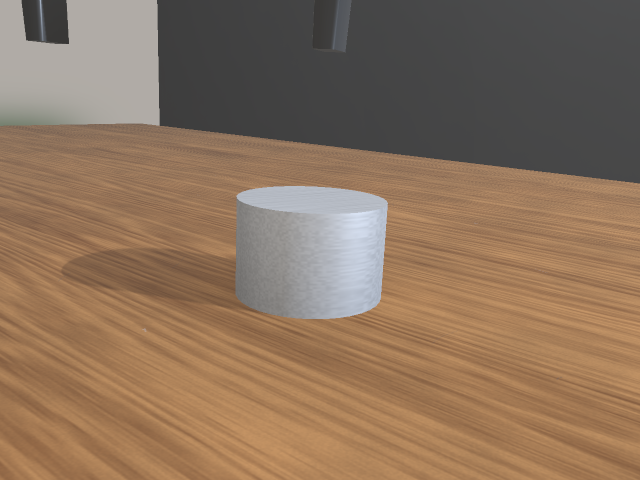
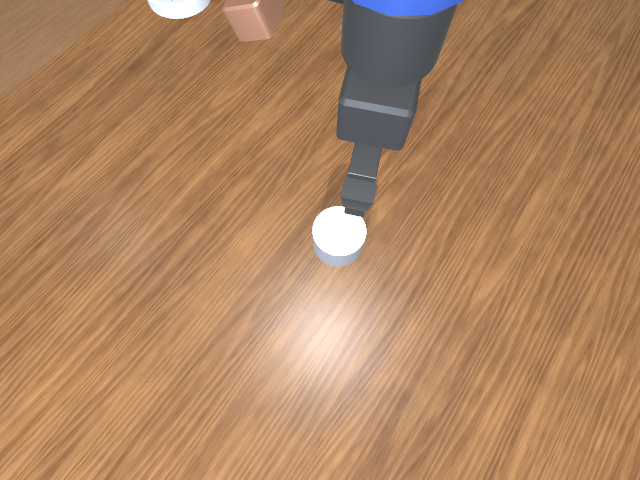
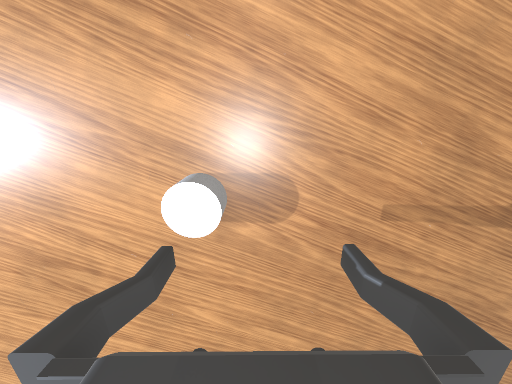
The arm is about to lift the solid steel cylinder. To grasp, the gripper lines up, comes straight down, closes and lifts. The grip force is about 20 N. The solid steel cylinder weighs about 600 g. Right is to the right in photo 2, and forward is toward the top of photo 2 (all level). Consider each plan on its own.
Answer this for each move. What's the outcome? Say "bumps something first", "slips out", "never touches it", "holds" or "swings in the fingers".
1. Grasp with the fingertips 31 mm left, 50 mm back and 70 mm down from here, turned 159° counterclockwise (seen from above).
holds
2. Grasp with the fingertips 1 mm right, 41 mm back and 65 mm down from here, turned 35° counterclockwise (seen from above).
slips out
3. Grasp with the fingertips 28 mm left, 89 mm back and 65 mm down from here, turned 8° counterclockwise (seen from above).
bumps something first
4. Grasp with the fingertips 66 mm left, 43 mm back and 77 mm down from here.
never touches it
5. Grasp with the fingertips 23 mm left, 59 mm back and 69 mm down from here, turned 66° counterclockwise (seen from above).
holds
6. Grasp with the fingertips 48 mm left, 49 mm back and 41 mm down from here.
never touches it
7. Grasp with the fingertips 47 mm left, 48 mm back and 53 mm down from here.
slips out
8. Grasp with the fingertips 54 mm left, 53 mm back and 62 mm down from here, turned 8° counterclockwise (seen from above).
slips out
